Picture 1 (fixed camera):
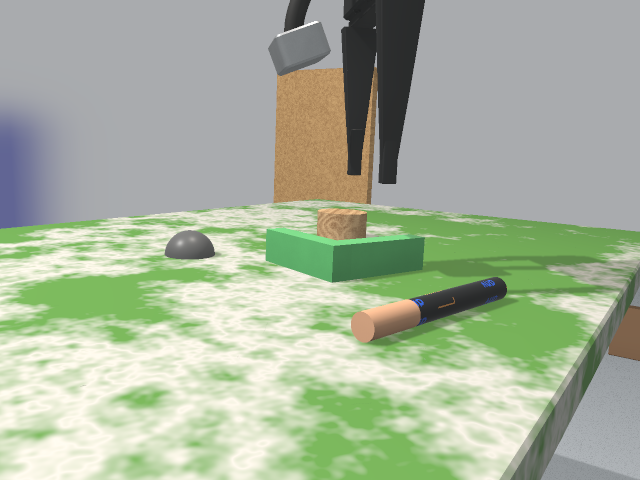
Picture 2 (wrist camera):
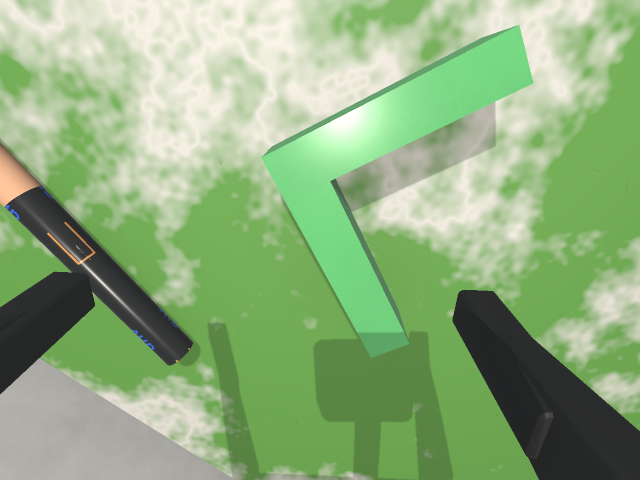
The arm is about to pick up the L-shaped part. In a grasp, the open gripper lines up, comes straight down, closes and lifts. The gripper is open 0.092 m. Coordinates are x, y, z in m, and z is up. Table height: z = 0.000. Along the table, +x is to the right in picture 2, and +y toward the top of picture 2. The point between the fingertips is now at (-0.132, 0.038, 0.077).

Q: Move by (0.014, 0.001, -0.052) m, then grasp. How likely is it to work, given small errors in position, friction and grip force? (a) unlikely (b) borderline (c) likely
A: b

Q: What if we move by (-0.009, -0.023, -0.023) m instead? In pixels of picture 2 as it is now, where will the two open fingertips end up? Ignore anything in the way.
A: (125, 311) and (396, 323)

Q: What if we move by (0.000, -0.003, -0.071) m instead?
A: (191, 213) and (400, 222)
